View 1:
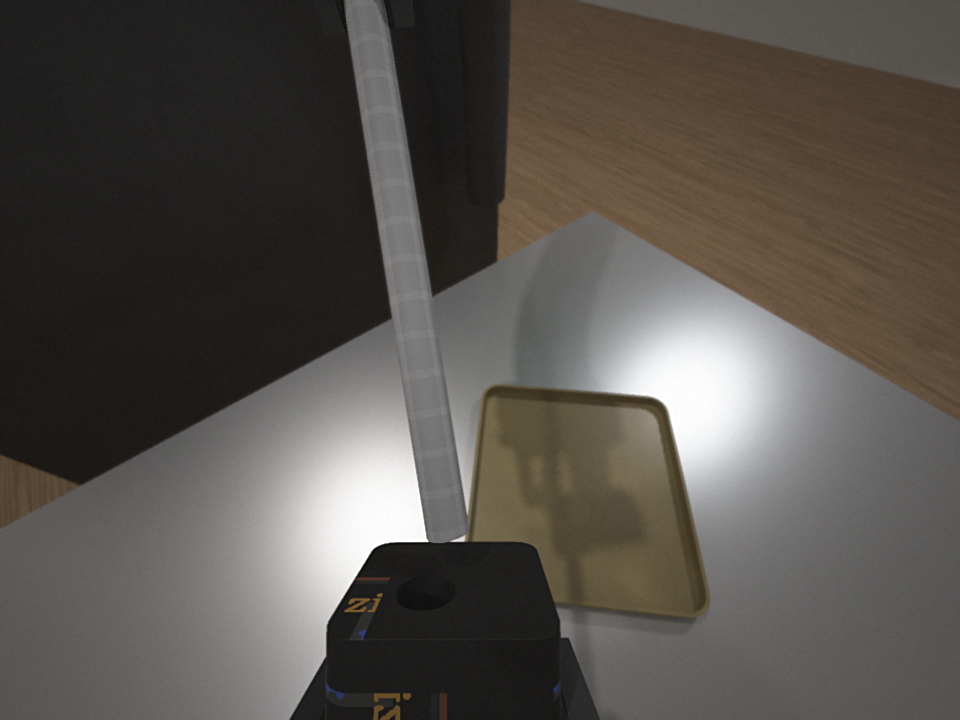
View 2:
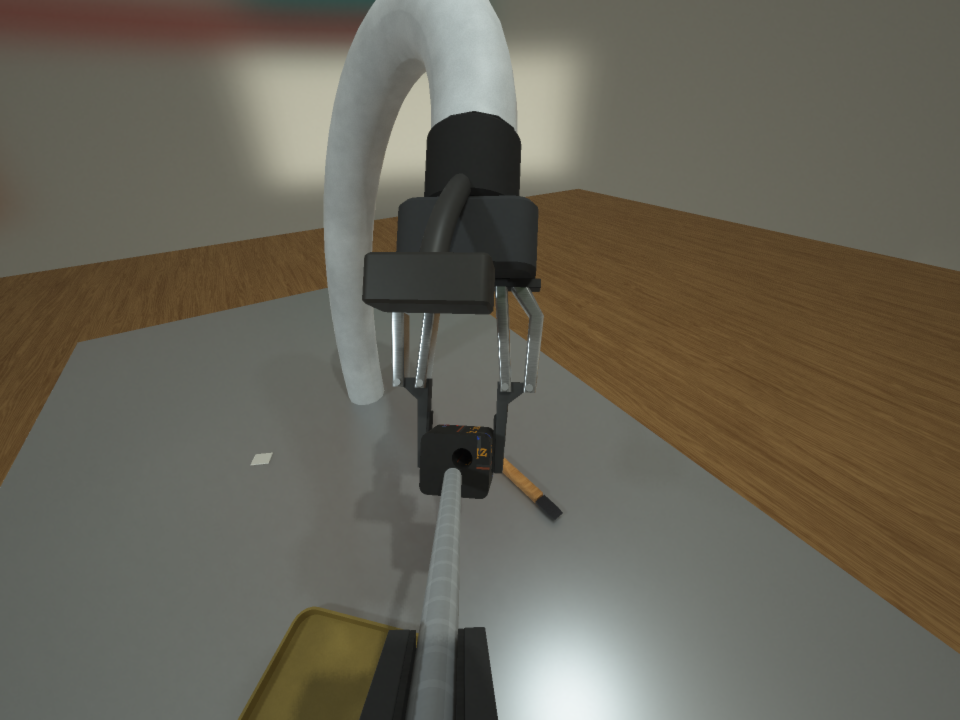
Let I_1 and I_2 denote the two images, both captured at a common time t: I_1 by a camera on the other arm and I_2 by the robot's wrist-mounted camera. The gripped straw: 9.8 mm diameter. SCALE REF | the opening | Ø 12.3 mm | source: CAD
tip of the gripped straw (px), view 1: [447, 532]
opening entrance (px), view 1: [426, 591]
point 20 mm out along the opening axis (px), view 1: [426, 491]
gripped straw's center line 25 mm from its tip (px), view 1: [430, 421]
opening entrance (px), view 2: [462, 458]
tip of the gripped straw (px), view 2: [452, 476]
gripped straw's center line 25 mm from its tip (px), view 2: [451, 492]
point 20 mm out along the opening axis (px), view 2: [455, 468]
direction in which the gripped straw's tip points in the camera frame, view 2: [-0.04, -0.02, 1.00]
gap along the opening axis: 8.2 mm
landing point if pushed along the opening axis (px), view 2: [455, 472]
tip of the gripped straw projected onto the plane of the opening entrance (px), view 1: [447, 570]

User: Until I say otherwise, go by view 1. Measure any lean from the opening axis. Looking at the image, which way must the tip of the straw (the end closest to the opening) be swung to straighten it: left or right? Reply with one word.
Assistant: left

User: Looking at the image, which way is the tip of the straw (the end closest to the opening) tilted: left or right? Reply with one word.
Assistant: right

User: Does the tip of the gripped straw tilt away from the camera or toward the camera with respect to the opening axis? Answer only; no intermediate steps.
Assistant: toward

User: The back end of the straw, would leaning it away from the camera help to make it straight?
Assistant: No

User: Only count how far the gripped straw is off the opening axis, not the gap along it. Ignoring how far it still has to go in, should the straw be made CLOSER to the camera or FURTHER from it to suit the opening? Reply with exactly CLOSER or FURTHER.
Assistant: CLOSER

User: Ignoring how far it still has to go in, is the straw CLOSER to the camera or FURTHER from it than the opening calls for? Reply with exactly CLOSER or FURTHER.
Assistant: FURTHER

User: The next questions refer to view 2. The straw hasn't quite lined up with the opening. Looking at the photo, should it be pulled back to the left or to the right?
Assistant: It should be pulled back to the right.

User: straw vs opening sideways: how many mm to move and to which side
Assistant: 4.0 mm, right
